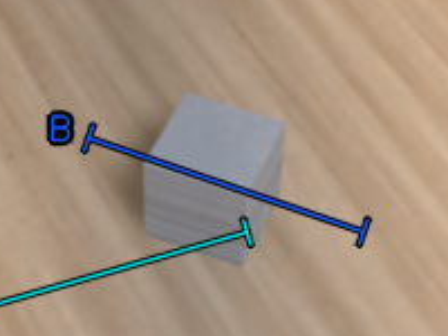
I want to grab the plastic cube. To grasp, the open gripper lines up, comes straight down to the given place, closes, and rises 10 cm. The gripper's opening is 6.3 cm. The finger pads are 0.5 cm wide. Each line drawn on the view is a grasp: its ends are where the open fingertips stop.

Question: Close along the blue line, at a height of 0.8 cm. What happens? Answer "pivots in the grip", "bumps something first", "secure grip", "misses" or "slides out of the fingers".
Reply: secure grip
